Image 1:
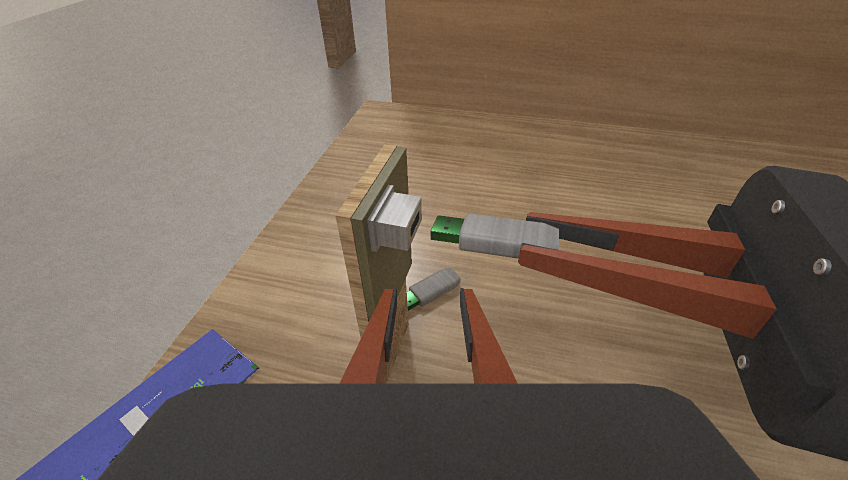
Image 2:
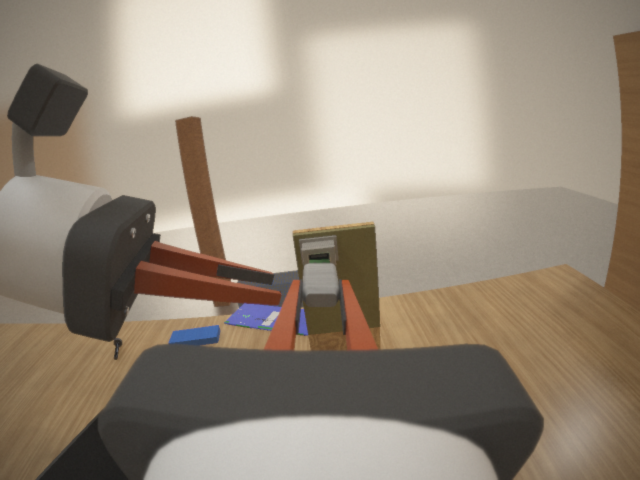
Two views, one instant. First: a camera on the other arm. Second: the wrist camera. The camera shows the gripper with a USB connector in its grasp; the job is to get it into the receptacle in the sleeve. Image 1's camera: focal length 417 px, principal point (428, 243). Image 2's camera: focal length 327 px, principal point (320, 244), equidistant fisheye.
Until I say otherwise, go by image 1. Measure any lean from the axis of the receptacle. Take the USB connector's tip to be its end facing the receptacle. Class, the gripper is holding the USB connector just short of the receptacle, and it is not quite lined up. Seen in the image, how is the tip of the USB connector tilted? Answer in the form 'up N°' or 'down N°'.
down 2°
